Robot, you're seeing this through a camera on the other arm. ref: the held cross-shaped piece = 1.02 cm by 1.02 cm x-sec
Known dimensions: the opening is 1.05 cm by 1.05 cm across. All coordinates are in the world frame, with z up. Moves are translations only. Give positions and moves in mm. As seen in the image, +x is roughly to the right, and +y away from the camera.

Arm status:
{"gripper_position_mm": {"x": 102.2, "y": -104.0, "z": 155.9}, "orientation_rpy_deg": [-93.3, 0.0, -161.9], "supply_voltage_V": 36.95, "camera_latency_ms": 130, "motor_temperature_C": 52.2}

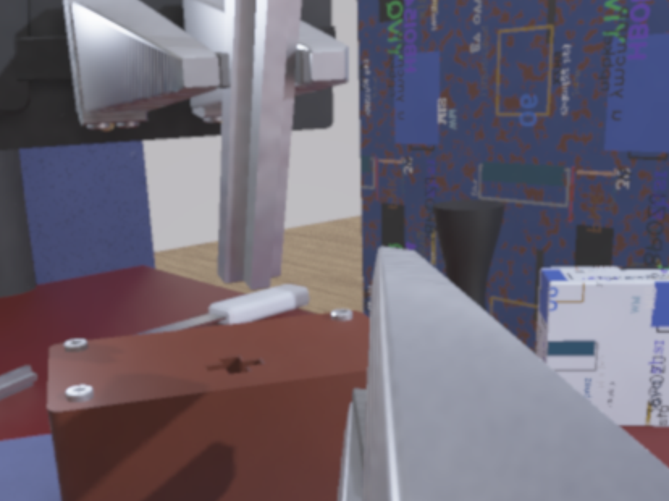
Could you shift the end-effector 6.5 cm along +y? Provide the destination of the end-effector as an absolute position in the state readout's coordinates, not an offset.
{"x": 102.2, "y": -39.0, "z": 155.9}
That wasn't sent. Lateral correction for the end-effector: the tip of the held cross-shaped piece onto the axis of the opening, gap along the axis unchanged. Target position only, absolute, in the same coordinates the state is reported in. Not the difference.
{"x": 97.0, "y": -92.5, "z": 155.9}
